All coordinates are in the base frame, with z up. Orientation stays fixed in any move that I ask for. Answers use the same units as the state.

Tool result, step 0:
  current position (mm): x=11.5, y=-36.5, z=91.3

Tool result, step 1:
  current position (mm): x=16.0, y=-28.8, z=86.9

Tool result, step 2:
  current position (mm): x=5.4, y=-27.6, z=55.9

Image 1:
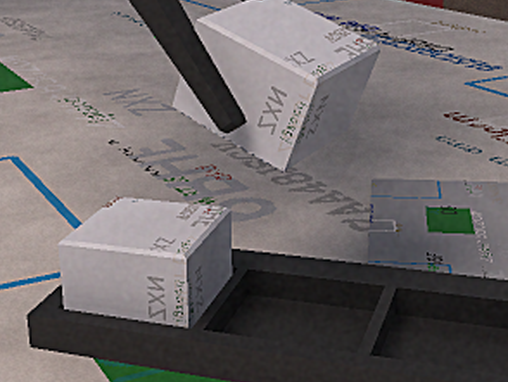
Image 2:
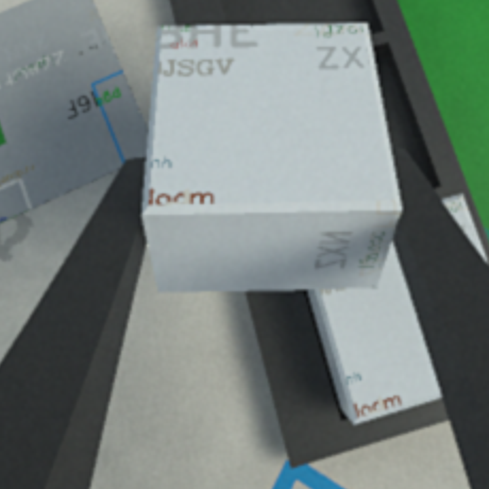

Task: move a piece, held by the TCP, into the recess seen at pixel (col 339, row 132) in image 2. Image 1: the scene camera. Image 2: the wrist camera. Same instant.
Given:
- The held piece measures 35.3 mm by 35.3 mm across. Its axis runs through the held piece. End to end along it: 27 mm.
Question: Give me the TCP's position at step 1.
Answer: x=16.0, y=-28.8, z=86.9
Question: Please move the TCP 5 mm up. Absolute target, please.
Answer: x=5.4, y=-27.6, z=60.9
